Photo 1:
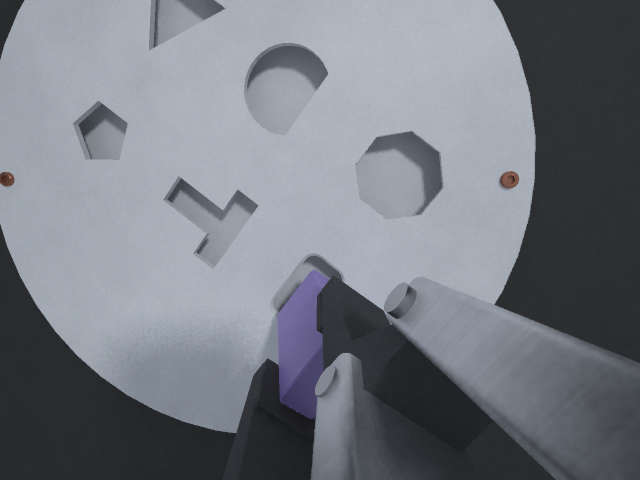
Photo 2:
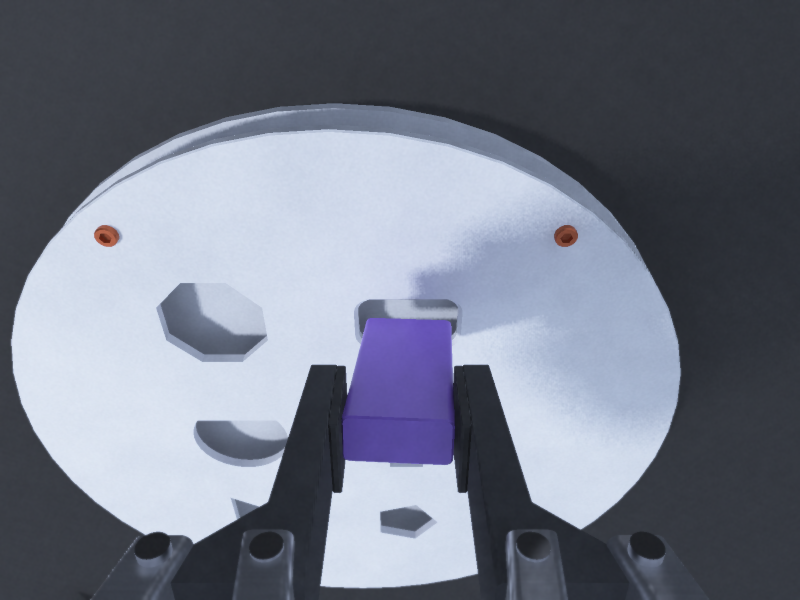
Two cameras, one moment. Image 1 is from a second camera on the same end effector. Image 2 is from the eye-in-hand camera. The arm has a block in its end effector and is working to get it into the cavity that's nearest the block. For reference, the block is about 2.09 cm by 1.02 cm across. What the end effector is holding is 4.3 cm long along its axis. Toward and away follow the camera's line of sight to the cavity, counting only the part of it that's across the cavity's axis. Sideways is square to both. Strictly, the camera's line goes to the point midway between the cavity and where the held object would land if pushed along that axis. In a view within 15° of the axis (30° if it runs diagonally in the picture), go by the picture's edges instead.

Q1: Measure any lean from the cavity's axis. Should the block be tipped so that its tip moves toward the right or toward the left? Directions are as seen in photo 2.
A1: Its tip should move toward the left.
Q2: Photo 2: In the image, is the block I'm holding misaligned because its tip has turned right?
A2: Yes
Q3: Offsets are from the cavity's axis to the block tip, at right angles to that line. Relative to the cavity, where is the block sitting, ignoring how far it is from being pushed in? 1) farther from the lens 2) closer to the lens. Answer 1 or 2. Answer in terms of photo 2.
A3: 2
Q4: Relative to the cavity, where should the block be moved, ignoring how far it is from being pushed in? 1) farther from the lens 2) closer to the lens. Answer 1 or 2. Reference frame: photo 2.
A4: 1
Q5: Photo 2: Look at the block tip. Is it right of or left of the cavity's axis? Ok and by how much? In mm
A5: 0.0 mm
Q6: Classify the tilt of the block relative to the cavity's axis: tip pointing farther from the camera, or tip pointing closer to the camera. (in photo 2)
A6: farther
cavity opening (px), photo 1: (306, 293)
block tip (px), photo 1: (306, 300)
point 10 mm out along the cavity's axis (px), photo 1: (301, 302)
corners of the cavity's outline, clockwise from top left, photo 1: (311, 251), (346, 278), (301, 333), (268, 307)
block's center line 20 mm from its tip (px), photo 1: (312, 329)
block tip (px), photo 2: (408, 337)
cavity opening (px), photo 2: (408, 324)
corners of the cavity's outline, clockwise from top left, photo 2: (357, 301), (459, 301), (456, 345), (359, 345)
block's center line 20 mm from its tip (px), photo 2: (404, 377)
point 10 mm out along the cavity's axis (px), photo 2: (408, 351)
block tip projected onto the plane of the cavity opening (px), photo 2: (408, 321)
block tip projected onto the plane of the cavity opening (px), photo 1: (309, 295)
